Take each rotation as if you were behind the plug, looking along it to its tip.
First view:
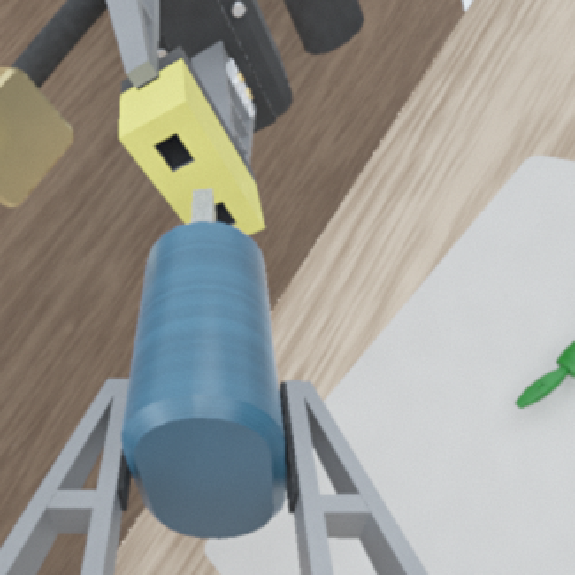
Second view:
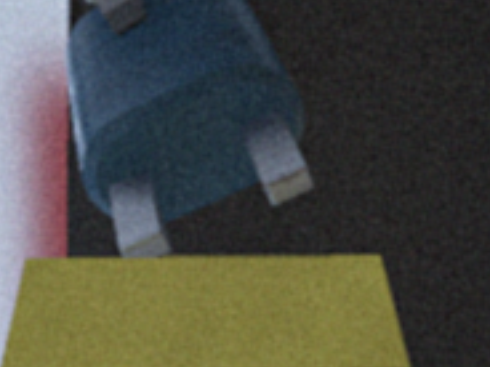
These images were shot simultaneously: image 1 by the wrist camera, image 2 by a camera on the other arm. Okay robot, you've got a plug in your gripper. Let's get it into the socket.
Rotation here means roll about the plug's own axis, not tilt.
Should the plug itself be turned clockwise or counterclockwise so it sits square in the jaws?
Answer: clockwise
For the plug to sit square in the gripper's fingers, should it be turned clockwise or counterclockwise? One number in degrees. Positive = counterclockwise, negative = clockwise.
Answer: -6.6
